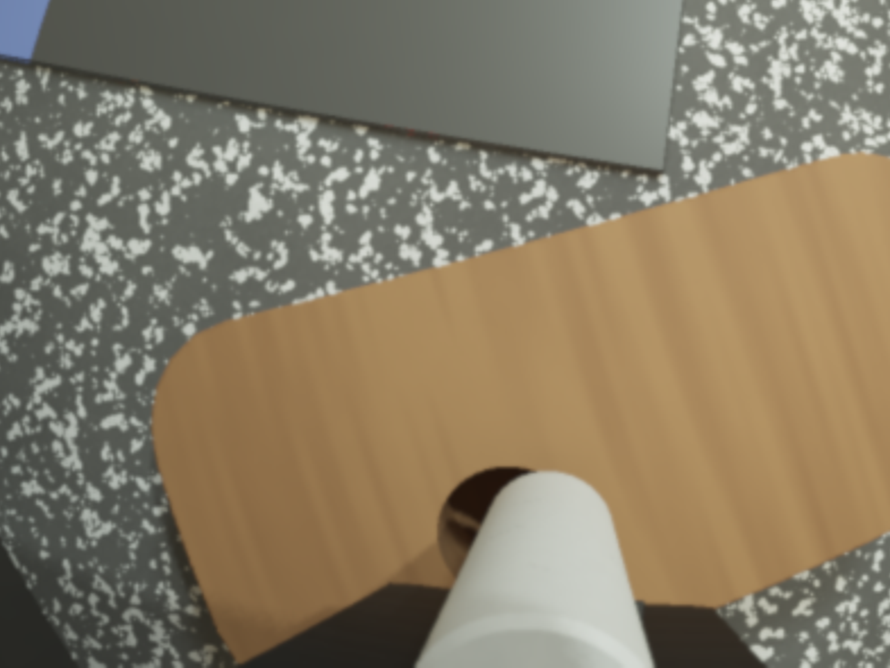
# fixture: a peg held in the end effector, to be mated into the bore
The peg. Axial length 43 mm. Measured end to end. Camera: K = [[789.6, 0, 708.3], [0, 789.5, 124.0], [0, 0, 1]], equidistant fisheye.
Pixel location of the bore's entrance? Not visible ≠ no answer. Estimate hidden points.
(510, 536)
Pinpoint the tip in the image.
(550, 530)
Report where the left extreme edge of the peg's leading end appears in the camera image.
(493, 528)
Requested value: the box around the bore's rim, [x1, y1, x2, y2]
[437, 466, 584, 603]
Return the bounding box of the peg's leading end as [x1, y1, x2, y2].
[493, 476, 606, 582]
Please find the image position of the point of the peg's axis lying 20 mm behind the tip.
(544, 590)
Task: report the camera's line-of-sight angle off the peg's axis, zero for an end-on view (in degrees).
13.4
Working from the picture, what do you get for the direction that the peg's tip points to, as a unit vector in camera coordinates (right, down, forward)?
[-0.17, 0.28, 0.95]
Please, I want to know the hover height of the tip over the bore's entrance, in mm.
3.4
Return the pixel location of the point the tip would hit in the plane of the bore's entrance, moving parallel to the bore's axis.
(547, 522)
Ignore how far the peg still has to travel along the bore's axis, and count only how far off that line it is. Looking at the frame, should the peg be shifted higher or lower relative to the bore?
Lower
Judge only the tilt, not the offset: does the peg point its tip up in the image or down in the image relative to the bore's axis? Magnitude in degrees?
1.3 deg down
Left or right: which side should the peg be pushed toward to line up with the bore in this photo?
left
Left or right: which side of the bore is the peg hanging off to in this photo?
right
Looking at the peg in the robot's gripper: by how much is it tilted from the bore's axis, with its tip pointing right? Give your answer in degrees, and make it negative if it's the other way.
5.0
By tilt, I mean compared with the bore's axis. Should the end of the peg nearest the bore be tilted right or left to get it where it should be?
left
